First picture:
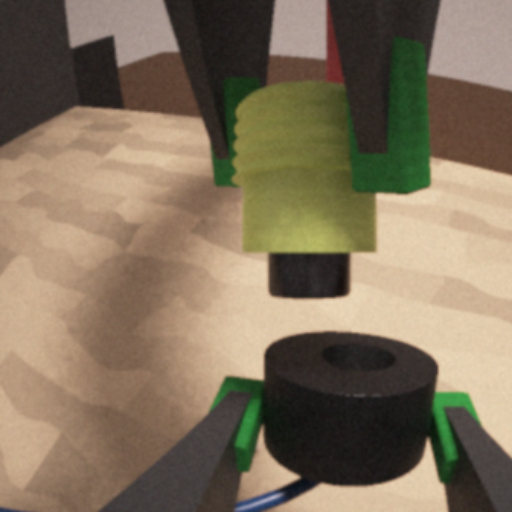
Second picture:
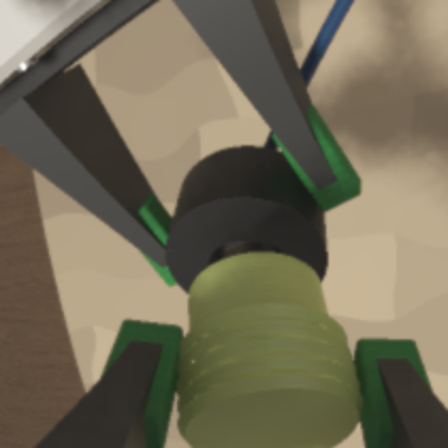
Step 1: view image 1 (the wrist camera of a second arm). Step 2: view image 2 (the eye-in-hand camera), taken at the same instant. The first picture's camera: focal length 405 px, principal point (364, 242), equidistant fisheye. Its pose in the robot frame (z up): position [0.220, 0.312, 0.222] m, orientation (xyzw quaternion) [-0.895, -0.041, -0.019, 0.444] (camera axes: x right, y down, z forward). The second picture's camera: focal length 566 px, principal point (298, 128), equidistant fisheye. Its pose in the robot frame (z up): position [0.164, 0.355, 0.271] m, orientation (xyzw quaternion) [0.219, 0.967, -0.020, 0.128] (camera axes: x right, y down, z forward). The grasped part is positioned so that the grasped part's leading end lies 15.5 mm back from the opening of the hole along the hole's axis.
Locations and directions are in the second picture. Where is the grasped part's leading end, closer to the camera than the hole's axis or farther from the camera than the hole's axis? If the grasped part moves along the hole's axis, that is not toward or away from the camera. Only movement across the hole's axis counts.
closer

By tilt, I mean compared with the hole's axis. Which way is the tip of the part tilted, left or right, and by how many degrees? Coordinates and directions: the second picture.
Left, 8 degrees

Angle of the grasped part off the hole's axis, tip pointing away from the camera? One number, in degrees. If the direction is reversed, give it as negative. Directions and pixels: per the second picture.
-2

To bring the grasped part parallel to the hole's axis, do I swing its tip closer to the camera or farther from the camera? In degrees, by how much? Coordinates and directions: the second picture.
2° farther
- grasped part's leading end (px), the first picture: (309, 295)
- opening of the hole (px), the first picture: (358, 356)
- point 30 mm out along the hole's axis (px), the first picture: (371, 222)
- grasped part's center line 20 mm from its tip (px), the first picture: (309, 190)
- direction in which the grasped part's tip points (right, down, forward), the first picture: [0.00, 1.00, -0.03]
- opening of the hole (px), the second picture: (243, 267)
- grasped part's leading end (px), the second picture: (252, 268)
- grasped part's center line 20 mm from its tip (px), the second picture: (262, 349)
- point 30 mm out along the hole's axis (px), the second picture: (234, 370)
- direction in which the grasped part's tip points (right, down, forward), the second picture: [-0.15, -0.54, 0.83]
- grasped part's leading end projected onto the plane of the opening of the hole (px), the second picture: (255, 219)
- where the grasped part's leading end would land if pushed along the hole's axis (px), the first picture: (305, 370)

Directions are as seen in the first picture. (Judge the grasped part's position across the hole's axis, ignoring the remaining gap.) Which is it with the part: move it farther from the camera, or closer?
Move it farther from the camera, 10.7 mm.
